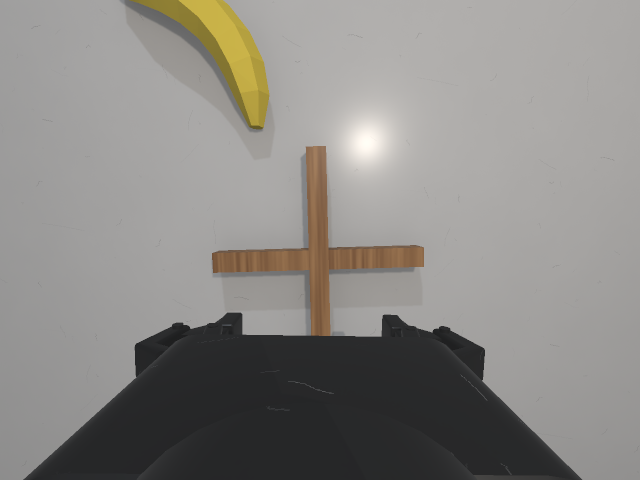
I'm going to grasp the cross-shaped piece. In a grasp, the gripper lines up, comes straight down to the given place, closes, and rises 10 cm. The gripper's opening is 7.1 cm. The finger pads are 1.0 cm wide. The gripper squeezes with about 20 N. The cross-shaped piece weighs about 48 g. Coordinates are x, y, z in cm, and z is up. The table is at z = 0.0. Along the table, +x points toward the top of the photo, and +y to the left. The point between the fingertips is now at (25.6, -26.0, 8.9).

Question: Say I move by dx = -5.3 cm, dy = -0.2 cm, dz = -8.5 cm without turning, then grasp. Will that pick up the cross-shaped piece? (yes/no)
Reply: yes

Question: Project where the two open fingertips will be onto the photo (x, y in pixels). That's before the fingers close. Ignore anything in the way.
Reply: (272, 348) and (359, 349)
